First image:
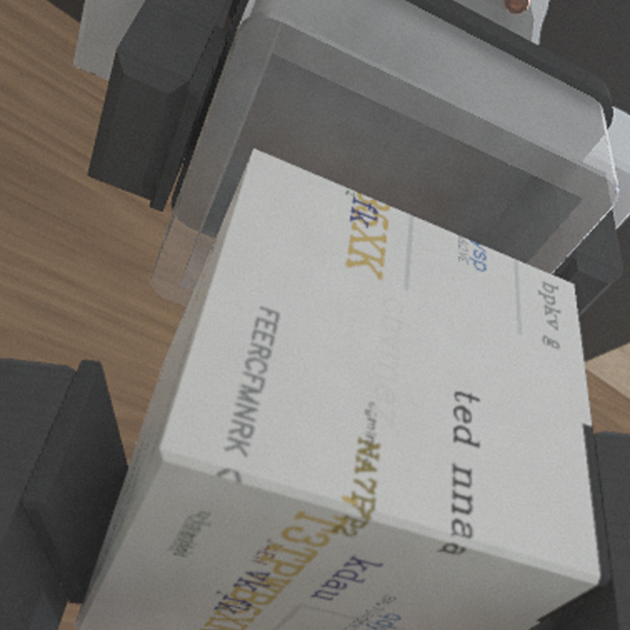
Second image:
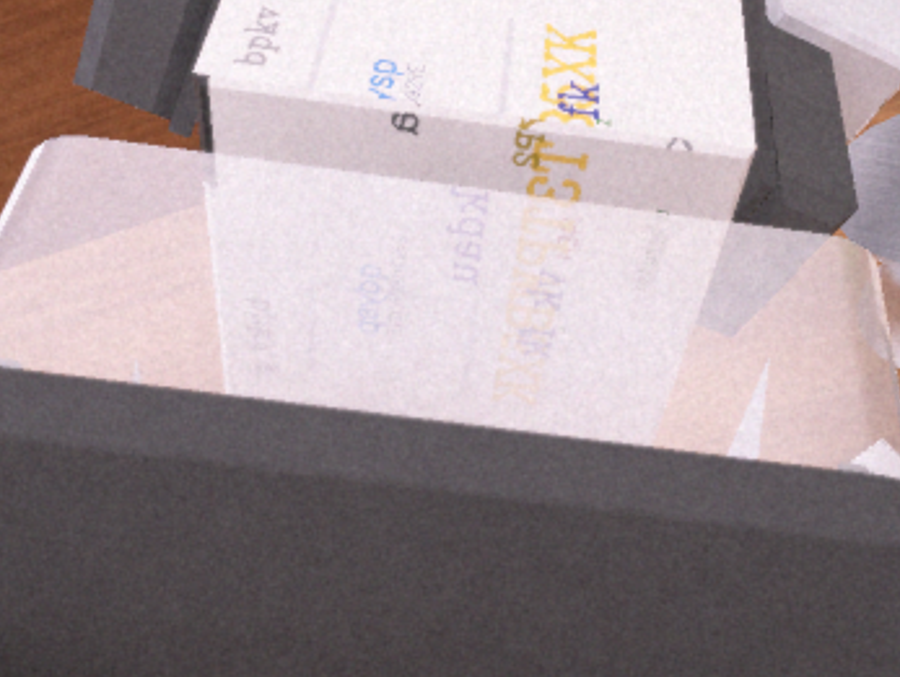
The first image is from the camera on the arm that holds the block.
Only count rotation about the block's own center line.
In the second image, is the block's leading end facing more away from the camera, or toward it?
Toward
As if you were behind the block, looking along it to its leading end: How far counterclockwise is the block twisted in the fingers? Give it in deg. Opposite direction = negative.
-19
